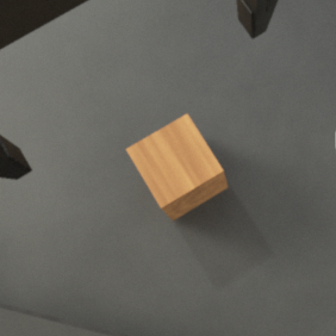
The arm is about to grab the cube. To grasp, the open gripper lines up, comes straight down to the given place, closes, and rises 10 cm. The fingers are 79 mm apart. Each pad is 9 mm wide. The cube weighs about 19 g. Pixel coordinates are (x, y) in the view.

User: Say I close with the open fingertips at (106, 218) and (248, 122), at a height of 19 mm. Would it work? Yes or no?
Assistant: Yes
